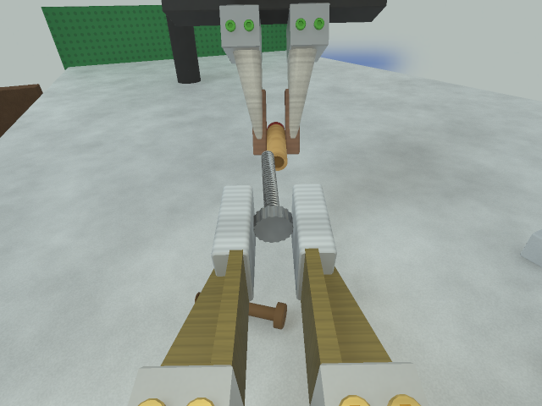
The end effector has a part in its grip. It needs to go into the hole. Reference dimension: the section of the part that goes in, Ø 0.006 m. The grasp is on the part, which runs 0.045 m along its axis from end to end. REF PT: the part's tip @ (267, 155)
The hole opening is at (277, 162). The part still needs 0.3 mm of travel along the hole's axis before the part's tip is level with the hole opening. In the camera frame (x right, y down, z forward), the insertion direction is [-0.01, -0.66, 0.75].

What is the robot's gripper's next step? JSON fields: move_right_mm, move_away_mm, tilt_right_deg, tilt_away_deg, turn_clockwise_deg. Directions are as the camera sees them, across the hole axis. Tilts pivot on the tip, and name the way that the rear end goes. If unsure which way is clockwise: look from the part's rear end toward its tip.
{"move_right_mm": 4.4, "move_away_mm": 4.0, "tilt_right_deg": -3, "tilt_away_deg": -3, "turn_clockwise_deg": 0}
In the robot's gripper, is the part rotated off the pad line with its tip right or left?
left
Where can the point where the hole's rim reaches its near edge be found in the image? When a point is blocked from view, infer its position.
(277, 156)
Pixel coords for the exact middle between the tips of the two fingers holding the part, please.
(273, 210)
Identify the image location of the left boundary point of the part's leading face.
(261, 155)
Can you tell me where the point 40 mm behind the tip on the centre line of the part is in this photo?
(272, 219)
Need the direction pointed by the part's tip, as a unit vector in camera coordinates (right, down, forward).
[-0.06, -0.70, 0.71]
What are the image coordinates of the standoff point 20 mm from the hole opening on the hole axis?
(278, 188)
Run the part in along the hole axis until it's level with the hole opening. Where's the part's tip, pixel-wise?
(267, 155)
